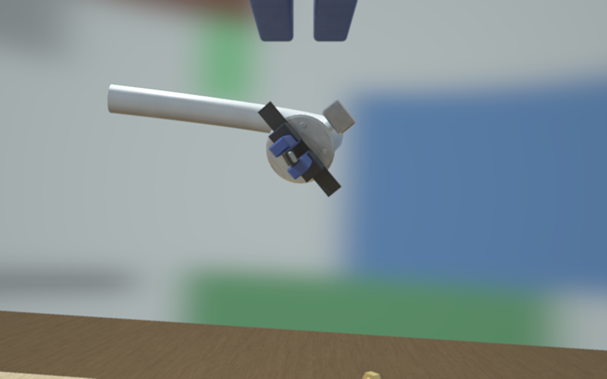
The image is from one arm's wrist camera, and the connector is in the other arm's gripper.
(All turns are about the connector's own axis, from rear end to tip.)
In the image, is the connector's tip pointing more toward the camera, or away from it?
Toward
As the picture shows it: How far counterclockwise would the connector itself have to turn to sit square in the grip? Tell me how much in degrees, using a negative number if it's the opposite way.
9
